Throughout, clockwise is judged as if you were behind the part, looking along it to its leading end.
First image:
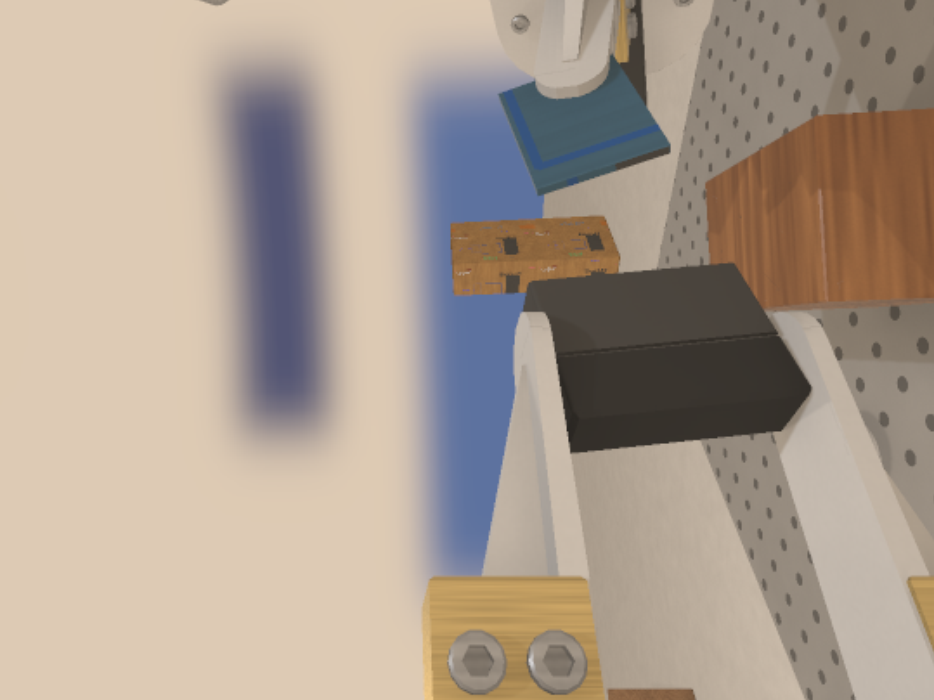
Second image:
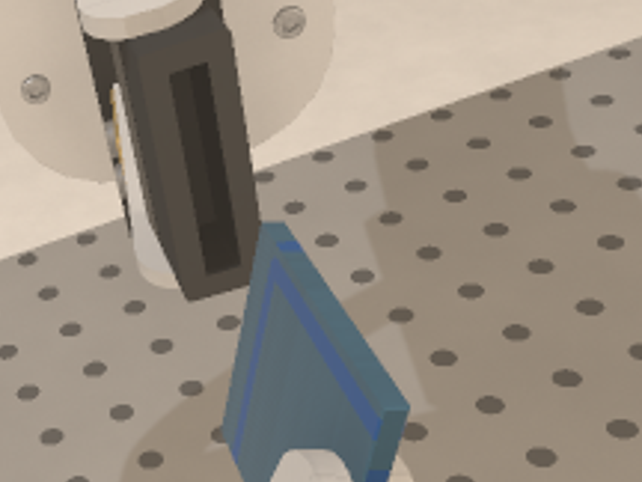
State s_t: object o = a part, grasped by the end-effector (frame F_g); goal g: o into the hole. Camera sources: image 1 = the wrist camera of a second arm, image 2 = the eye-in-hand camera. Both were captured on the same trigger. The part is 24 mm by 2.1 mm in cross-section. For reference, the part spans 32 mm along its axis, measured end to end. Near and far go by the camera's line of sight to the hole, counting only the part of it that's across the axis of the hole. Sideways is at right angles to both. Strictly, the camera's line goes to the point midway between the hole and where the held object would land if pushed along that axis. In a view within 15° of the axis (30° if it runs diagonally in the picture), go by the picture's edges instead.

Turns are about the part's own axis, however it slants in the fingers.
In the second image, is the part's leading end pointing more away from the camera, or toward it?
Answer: away
